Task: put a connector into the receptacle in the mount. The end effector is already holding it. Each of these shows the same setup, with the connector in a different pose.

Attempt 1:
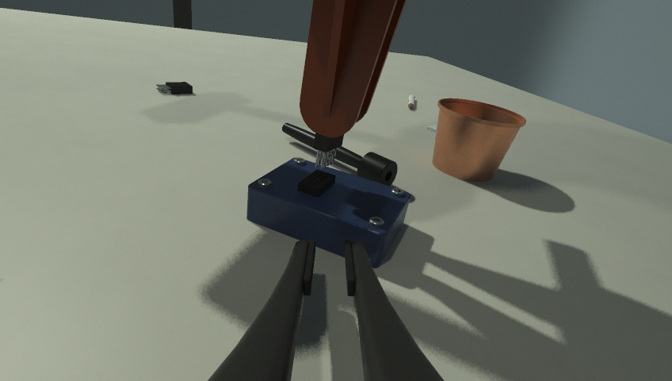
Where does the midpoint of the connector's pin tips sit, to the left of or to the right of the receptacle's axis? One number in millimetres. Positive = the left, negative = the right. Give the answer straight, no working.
-2.0

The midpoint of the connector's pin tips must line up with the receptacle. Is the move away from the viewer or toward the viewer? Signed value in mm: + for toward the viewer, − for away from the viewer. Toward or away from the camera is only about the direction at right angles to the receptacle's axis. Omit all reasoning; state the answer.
4.5
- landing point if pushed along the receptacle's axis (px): (323, 175)
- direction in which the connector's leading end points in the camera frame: [-0.17, 0.90, 0.40]
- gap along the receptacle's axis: 4.9 mm

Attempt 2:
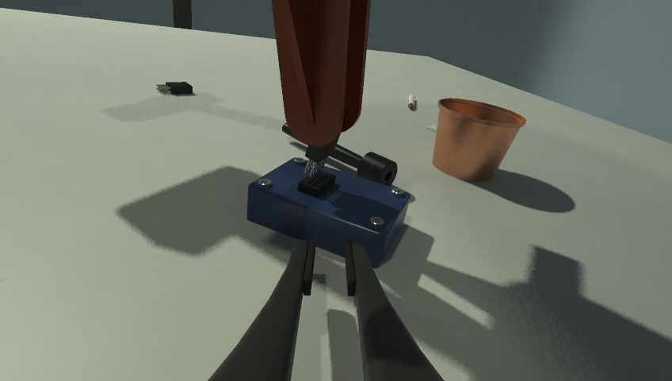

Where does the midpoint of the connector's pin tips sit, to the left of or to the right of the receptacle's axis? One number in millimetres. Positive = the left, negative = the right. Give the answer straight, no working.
2.1

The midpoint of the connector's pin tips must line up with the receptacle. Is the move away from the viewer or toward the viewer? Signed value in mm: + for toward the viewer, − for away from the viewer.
0.8
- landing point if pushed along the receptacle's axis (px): (312, 177)
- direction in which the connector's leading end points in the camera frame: [-0.32, 0.79, 0.52]
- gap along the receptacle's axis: 3.0 mm

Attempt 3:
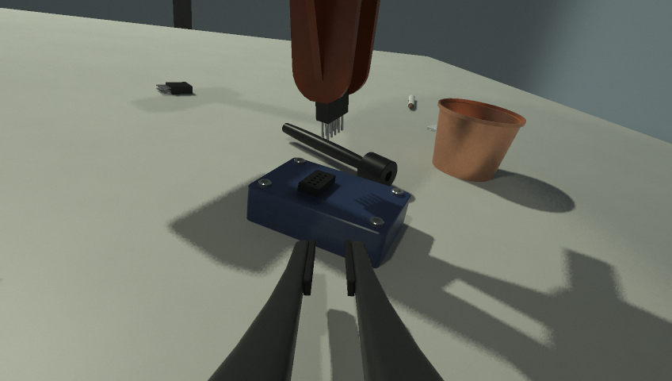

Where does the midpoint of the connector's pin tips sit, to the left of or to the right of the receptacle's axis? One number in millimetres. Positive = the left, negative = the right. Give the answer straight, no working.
-3.4

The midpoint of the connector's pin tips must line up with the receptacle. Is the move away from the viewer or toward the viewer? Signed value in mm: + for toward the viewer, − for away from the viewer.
8.1
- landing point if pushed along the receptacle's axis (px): (326, 172)
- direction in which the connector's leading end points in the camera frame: [0.00, 0.81, 0.58]
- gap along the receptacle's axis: 17.4 mm

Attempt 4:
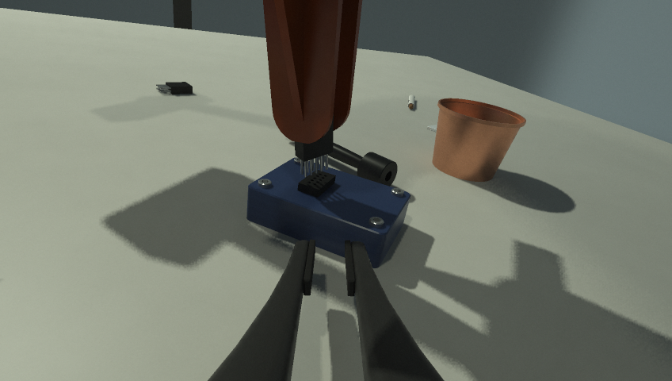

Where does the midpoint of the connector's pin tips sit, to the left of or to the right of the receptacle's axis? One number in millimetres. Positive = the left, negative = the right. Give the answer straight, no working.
1.7

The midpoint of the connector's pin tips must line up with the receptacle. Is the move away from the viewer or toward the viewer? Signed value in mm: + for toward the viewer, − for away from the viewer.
-2.4
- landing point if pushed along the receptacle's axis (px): (313, 180)
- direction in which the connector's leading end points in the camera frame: [-0.01, 0.84, 0.55]
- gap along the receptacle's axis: 4.2 mm
